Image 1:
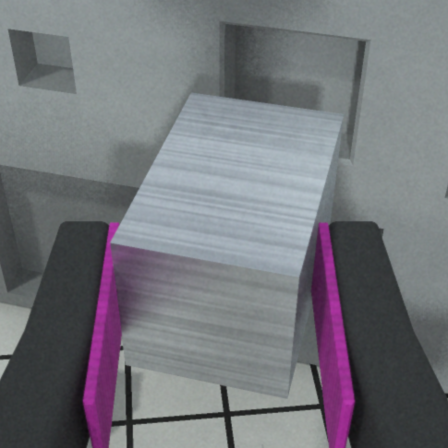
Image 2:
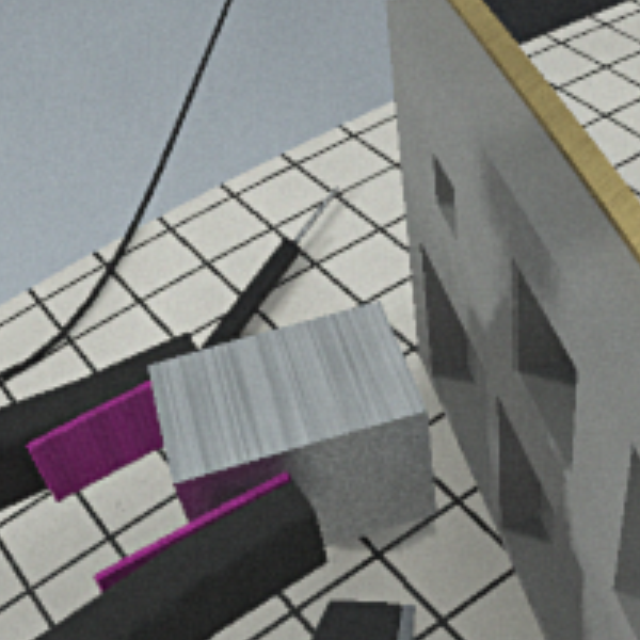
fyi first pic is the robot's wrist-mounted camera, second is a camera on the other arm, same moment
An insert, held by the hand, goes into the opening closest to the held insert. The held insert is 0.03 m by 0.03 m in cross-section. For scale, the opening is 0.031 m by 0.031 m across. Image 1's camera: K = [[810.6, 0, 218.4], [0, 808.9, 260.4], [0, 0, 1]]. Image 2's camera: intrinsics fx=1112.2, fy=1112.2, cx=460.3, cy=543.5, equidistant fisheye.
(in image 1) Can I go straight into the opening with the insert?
Yes. It's lined up and straight, so slide it straight in.
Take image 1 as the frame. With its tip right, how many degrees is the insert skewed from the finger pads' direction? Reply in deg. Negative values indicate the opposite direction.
15
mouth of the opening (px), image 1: (289, 96)
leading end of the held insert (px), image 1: (263, 166)
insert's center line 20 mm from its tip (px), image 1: (240, 228)
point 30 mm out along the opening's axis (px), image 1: (260, 174)
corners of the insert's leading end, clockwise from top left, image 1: (191, 92), (343, 114), (329, 233), (194, 210)
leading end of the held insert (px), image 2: (408, 408)
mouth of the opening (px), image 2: (541, 371)
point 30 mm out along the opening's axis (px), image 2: (394, 412)
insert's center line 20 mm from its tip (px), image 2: (307, 436)
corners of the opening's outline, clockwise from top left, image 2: (513, 263), (575, 370), (568, 479), (514, 372)
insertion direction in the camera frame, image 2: [0.95, -0.28, 0.15]
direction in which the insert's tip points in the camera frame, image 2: [0.95, -0.28, 0.15]
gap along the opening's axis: 27 mm
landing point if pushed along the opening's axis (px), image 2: (541, 371)
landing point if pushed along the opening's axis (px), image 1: (289, 96)
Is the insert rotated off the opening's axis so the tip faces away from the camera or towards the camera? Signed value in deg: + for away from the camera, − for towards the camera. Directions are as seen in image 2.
0
